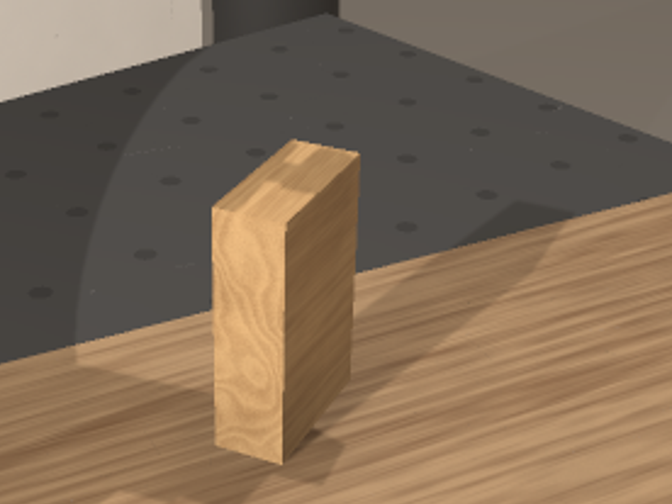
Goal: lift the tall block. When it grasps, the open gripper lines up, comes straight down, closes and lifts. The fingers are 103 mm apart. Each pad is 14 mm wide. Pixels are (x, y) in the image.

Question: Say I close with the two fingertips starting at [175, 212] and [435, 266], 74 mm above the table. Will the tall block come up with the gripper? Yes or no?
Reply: Yes
